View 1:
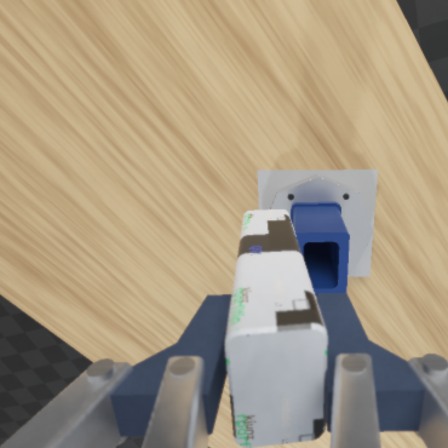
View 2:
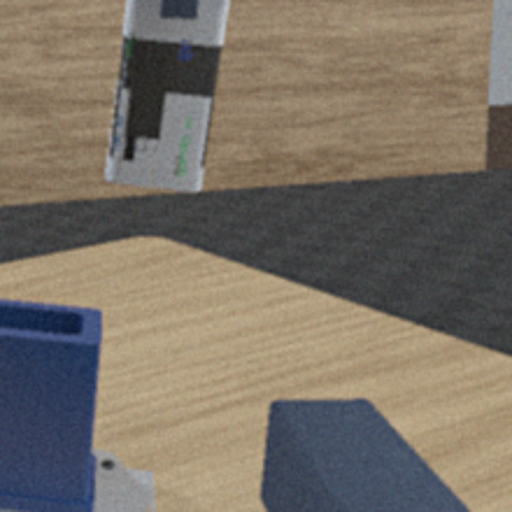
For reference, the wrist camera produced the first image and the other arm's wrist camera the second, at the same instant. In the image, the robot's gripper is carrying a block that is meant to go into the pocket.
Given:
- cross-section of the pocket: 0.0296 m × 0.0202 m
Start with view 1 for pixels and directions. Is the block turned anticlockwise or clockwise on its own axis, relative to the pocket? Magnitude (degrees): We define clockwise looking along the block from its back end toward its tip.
0°

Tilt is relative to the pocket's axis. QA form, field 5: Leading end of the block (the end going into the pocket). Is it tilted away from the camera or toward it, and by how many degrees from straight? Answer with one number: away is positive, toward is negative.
2°

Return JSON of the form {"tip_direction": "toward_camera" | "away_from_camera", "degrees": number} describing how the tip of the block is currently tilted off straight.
{"tip_direction": "away_from_camera", "degrees": 2}

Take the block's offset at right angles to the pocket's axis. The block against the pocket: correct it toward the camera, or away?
away

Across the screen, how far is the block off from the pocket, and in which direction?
25.7 mm to the left

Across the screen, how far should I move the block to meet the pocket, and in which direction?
25.7 mm to the right

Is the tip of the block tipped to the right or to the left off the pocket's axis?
left
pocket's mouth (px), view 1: (320, 265)
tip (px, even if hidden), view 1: (267, 241)
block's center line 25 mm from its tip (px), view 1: (269, 267)
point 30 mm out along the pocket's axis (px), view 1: (325, 294)
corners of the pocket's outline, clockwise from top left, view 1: (303, 241), (339, 241), (337, 288), (303, 288)
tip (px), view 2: (152, 178)
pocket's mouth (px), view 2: (33, 319)
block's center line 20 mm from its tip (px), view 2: (160, 117)
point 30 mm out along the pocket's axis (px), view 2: (40, 222)
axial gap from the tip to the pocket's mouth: 40.1 mm
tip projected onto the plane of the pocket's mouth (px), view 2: (140, 301)
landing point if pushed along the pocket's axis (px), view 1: (273, 212)

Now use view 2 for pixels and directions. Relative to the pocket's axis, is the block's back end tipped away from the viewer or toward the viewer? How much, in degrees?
6° toward

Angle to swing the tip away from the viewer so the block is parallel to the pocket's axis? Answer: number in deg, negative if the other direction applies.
-6
